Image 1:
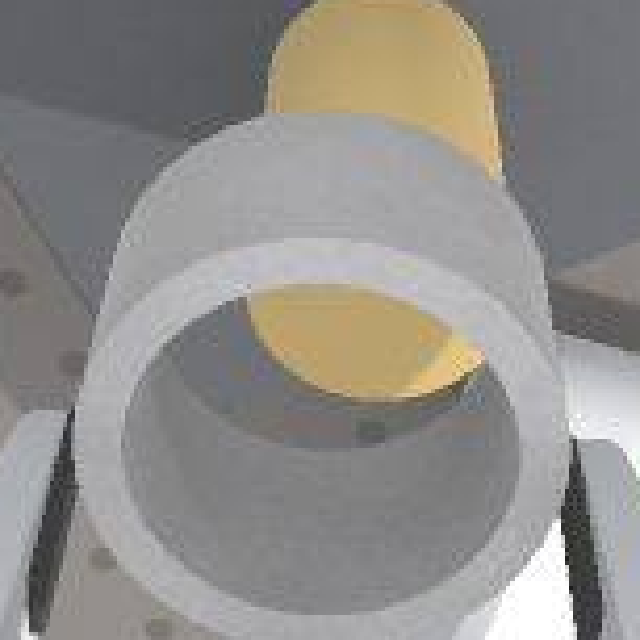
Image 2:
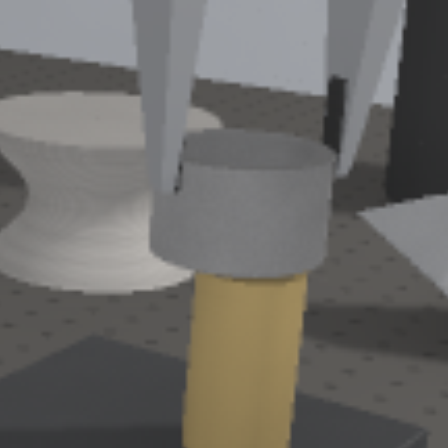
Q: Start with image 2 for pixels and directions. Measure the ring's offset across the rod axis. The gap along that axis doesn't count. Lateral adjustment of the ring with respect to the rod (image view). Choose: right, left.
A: Right
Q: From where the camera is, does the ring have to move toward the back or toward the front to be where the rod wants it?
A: back
